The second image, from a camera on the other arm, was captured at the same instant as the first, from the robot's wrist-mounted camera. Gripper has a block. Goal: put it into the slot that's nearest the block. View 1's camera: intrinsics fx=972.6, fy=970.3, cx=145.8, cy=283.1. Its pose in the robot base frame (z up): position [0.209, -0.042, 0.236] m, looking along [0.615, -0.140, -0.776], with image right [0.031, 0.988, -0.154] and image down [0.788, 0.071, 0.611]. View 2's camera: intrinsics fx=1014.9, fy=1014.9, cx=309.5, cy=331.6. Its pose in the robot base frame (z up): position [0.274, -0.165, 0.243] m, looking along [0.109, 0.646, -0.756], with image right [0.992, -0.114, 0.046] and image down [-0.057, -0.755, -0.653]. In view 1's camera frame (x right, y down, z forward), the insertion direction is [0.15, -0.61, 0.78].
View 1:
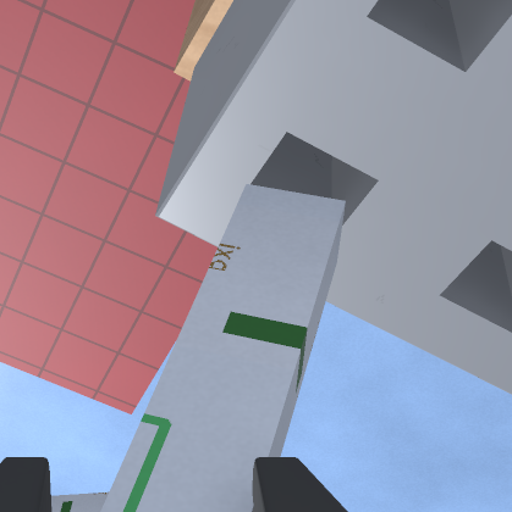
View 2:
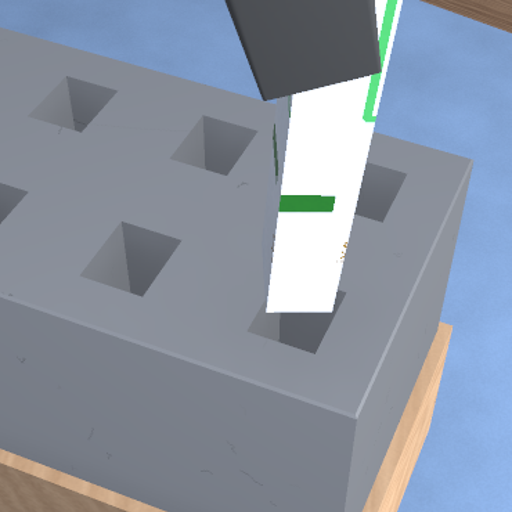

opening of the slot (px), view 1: (309, 187)
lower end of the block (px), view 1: (292, 222)
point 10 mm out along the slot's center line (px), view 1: (308, 223)
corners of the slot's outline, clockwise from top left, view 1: (286, 131), (378, 180), (331, 239), (243, 194)
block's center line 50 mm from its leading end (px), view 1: (199, 477)
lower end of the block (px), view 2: (296, 278)
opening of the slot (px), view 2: (297, 311)
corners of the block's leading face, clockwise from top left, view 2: (261, 244), (324, 244), (331, 313), (265, 313)
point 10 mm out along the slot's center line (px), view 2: (299, 274)
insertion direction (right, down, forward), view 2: [-0.05, 0.65, 0.76]
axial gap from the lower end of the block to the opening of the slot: 11.4 mm
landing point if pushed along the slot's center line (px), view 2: (293, 321)
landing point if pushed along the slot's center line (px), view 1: (295, 181)

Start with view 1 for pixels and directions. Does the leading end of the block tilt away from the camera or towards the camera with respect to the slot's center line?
towards

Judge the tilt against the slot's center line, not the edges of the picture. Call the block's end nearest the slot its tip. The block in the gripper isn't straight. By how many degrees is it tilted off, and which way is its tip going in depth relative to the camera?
2.1°, tip toward the camera

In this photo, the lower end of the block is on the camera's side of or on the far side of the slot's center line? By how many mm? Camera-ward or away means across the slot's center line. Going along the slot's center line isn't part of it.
camera's side, 1.0 mm

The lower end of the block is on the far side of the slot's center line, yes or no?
no

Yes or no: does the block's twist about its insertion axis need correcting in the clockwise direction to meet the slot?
Yes

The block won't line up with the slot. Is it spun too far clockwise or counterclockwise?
It's spun 26.6° too far counterclockwise.

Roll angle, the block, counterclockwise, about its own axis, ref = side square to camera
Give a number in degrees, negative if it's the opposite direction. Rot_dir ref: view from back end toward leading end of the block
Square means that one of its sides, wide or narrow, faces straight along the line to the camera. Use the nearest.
11.2

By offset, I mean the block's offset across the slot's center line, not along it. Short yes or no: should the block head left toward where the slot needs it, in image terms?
No

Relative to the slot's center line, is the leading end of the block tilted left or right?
right

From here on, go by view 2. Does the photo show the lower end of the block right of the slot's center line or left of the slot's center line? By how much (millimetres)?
left, 0.6 mm
